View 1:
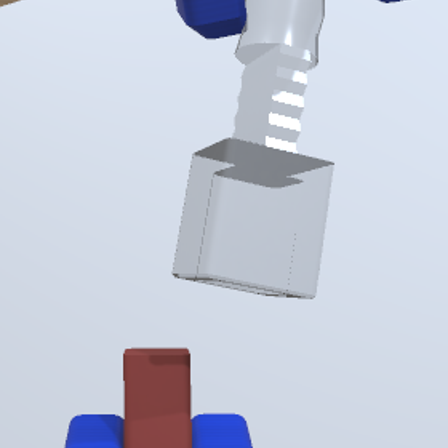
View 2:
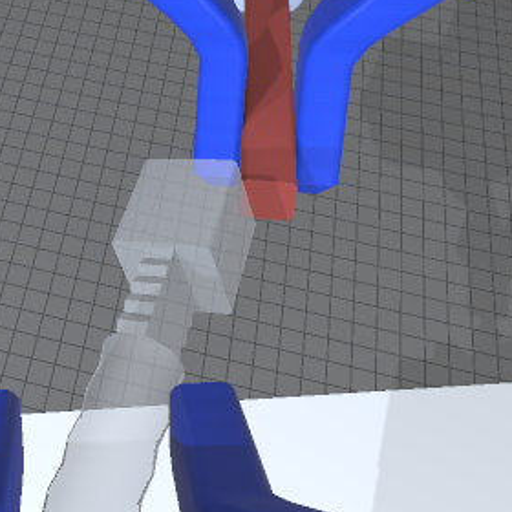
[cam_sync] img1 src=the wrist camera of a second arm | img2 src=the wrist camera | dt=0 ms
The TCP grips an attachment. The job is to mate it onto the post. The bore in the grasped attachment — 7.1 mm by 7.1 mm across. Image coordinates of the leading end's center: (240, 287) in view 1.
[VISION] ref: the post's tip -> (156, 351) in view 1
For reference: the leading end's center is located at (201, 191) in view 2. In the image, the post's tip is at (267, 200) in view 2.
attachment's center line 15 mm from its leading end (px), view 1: (264, 132)
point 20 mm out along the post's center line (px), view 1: (153, 155)
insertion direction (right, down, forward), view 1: [0.01, 0.99, -0.14]
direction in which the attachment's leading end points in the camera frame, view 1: [-0.18, 0.97, -0.19]
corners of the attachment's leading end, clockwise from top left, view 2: (144, 156), (236, 157), (257, 225), (169, 221)
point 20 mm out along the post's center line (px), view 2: (267, 337)
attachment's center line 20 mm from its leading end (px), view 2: (150, 338)
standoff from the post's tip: 6 mm
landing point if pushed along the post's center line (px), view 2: (204, 152)
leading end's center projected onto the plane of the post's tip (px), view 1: (242, 358)
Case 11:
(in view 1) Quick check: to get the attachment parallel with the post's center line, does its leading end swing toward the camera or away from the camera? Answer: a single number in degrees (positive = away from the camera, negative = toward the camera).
4
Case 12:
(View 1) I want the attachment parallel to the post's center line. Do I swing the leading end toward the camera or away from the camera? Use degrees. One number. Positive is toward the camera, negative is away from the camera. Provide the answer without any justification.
-4
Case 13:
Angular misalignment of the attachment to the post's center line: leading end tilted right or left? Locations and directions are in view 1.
left
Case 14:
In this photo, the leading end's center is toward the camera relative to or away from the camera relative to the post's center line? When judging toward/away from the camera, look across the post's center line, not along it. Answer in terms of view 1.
toward
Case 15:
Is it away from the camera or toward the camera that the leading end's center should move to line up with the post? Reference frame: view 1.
away
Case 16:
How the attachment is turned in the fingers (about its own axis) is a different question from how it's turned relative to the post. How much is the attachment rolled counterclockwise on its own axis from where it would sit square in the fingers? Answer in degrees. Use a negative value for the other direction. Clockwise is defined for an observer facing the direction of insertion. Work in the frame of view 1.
17
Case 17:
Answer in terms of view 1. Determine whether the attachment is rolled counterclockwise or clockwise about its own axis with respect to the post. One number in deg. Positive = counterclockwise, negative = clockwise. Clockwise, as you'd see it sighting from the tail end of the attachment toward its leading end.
16
